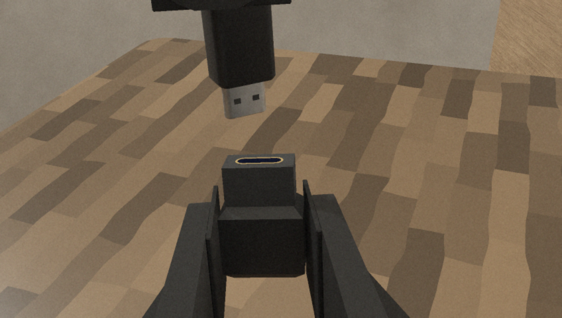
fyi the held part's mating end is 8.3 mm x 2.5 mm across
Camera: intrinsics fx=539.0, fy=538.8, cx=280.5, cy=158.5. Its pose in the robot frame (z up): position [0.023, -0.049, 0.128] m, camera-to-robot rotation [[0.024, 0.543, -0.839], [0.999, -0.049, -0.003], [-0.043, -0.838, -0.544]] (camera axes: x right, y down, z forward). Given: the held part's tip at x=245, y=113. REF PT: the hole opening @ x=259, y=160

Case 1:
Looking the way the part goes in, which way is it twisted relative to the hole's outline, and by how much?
Counterclockwise, 28.4°
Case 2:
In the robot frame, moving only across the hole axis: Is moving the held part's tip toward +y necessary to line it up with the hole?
Yes
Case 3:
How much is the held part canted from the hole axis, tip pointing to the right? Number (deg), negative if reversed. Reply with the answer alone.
+1.2
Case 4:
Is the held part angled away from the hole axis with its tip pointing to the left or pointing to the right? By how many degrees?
1.2° right
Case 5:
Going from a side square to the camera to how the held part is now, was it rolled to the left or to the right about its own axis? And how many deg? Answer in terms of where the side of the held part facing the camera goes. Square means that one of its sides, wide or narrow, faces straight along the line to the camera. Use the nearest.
19.6° right
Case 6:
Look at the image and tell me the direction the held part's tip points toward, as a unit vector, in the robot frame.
[0.10, 0.01, -0.99]
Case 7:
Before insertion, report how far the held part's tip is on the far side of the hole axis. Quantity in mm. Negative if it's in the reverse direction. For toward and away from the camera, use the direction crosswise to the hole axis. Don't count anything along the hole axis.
0
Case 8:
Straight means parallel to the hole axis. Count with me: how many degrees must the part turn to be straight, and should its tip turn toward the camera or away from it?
7.8 degrees, toward the camera.
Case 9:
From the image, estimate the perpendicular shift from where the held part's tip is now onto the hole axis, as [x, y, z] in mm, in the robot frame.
[0.3, 2.0, 0.1]
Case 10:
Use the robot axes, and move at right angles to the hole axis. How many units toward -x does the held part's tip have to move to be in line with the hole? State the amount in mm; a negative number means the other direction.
0
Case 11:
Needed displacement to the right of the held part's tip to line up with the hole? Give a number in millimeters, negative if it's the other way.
+2
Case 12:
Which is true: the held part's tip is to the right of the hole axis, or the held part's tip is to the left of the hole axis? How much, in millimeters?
2 mm left
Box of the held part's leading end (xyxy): [224, 108, 266, 119]
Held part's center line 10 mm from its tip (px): x=240, y=62
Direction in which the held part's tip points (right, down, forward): [0.06, 0.89, 0.46]
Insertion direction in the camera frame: [0.05, 0.94, 0.33]
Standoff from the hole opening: 9 mm
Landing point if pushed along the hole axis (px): x=249, y=160
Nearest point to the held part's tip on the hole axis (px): x=256, y=113
